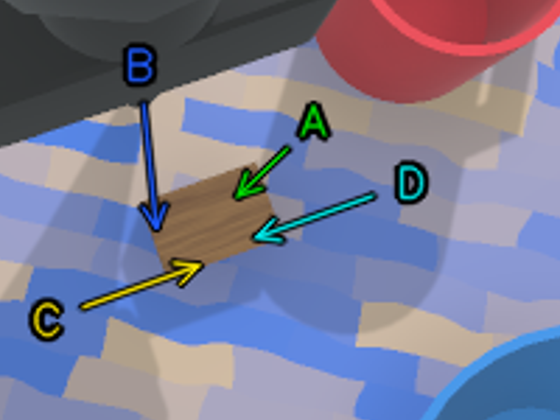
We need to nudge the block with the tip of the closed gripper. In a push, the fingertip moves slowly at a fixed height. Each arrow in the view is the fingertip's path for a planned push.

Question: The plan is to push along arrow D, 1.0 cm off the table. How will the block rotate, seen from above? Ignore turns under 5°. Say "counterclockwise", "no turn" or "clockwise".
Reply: clockwise
